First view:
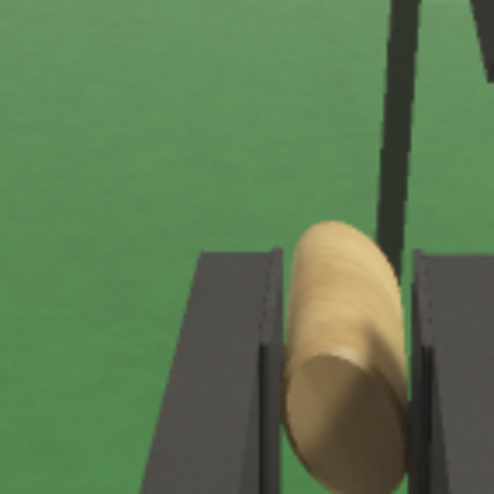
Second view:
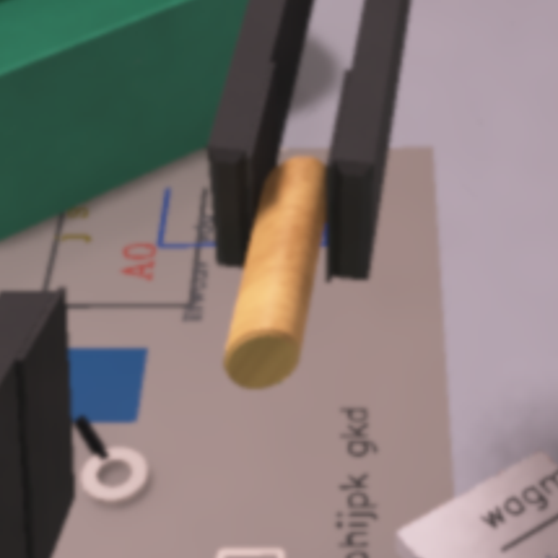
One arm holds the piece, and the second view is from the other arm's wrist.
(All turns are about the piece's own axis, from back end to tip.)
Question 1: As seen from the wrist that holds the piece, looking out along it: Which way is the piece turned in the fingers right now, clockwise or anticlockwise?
Anticlockwise
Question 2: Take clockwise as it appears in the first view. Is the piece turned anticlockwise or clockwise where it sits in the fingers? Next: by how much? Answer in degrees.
Anticlockwise, 25 degrees
